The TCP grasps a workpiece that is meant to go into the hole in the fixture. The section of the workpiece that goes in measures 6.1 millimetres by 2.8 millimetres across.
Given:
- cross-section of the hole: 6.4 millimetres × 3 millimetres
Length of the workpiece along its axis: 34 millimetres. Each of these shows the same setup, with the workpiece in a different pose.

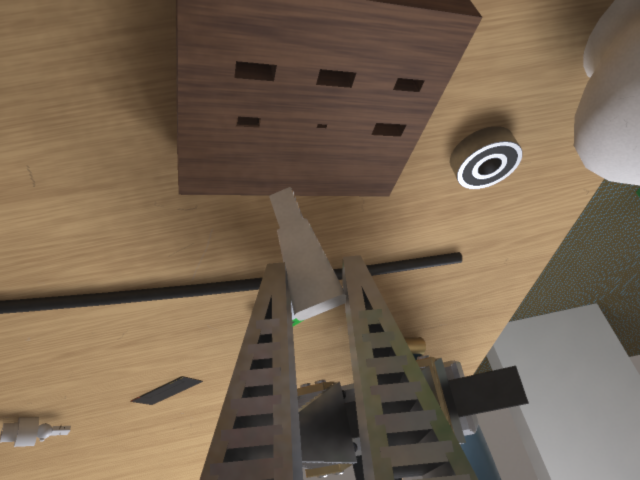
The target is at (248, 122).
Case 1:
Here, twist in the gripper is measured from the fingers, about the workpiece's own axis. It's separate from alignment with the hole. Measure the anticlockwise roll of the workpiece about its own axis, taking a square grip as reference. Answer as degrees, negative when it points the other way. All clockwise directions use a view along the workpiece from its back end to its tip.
13
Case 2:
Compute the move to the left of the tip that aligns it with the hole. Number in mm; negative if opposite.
5.5
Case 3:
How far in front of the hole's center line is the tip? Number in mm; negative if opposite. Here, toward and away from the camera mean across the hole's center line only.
-0.7
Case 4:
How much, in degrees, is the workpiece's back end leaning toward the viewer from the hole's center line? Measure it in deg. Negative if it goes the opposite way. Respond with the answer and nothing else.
-5
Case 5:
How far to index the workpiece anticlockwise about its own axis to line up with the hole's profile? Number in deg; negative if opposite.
-29

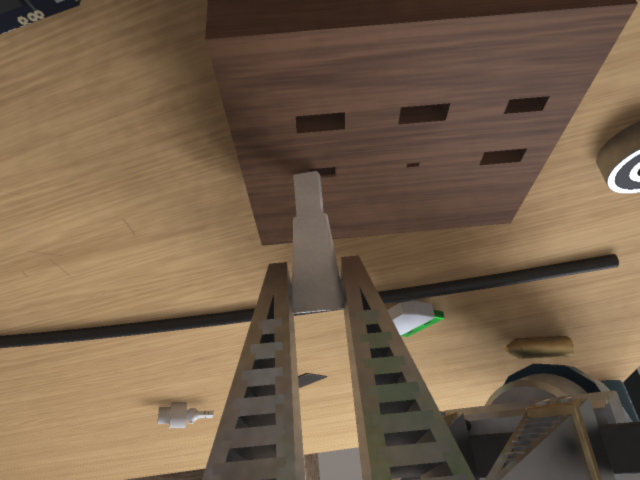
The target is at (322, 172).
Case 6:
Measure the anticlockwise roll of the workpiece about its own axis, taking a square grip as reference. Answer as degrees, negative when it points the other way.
14
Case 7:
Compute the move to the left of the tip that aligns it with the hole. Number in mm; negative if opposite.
-4.0
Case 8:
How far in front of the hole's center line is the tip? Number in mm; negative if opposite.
1.2
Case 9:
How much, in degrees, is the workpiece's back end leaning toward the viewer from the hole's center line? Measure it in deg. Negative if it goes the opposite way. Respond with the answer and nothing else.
-21
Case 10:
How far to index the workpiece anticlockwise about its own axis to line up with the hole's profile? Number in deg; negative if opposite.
-14

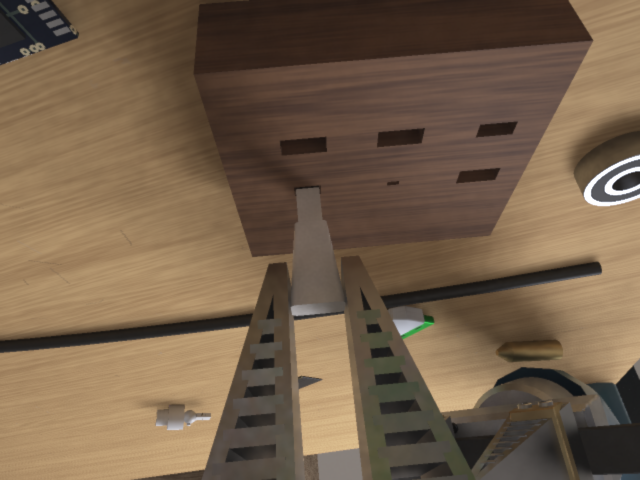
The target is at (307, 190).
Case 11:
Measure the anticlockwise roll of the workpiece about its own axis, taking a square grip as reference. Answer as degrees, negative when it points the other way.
0
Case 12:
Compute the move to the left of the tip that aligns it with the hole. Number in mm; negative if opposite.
0.0
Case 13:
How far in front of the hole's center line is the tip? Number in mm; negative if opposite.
0.0
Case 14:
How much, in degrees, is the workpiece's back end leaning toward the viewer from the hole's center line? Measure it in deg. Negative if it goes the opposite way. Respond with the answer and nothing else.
0
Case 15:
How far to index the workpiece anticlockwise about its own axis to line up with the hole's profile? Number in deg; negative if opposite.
0

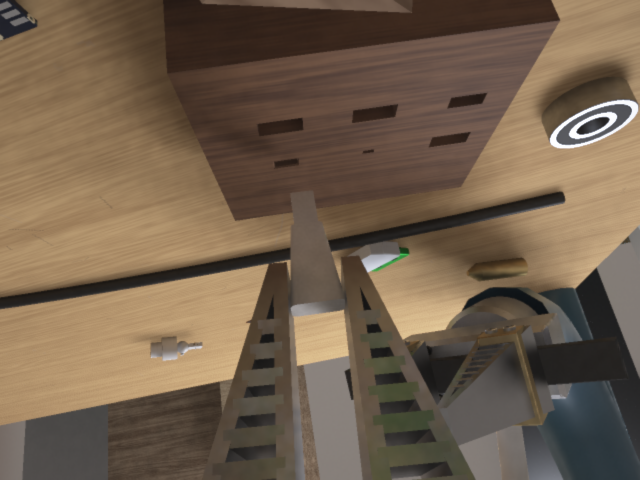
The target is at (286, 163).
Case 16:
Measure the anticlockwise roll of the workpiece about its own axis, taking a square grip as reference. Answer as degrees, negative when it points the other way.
-1
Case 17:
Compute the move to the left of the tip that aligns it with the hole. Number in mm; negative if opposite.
2.9
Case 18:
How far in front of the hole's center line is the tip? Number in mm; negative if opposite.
-0.9
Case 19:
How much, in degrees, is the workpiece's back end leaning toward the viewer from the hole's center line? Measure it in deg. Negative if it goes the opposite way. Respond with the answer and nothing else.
13
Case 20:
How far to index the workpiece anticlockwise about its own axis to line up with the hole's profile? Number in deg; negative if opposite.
1

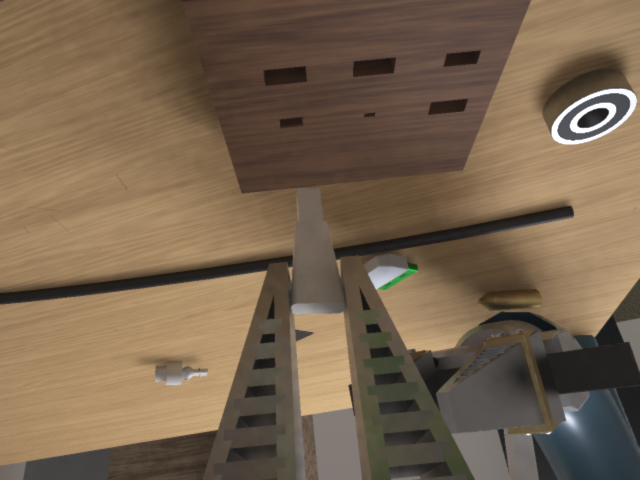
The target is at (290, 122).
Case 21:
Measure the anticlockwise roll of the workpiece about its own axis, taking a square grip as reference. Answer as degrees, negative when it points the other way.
-11
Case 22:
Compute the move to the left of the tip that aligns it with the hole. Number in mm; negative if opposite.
2.6
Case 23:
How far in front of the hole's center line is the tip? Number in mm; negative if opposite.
-1.1
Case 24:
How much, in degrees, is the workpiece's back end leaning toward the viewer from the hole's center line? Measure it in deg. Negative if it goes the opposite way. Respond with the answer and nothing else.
3
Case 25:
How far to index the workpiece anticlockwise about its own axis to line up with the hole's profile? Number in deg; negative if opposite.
11

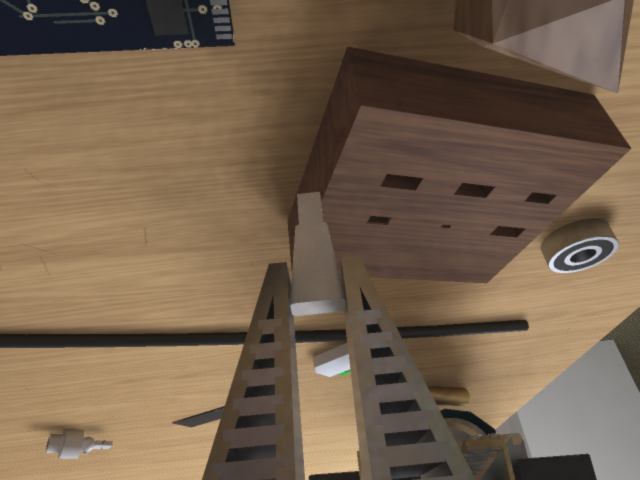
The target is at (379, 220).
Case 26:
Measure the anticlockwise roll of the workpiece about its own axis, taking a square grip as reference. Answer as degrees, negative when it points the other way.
3
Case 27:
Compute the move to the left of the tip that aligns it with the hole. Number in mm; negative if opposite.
-18.4
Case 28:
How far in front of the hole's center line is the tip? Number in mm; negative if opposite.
18.7
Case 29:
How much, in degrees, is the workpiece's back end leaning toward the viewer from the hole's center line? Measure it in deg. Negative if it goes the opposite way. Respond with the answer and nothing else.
1
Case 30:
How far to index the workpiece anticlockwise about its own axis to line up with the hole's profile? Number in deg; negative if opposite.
-20

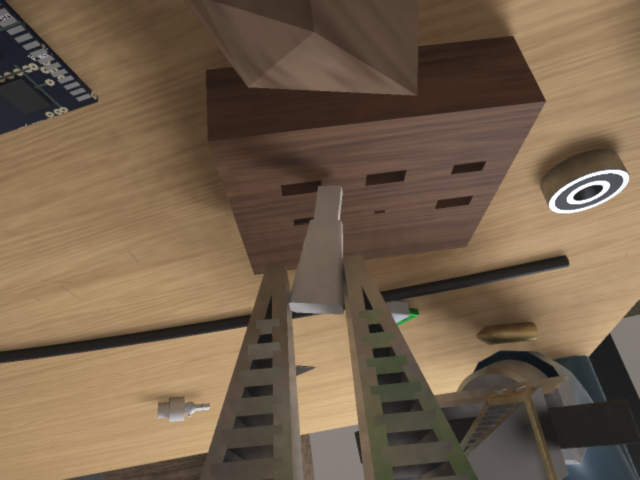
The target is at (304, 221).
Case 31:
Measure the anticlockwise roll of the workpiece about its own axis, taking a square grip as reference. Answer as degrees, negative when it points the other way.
8
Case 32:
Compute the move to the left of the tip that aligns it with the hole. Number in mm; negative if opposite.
8.6
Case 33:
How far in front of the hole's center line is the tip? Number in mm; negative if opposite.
17.9
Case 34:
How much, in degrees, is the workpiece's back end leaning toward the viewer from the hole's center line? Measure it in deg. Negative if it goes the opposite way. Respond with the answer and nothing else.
1
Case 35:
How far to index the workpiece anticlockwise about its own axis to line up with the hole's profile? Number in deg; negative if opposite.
-8

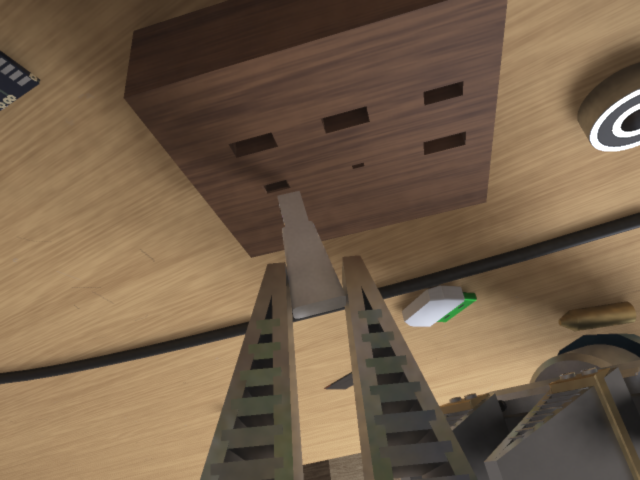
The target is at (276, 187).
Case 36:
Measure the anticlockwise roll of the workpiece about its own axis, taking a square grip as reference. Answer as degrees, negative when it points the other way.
0
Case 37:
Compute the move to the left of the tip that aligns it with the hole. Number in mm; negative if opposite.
3.1
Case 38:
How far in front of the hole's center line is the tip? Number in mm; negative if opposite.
0.5
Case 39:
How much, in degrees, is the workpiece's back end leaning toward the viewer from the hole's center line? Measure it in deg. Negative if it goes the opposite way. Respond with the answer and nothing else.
2
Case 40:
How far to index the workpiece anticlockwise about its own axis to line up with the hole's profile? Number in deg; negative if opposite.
12
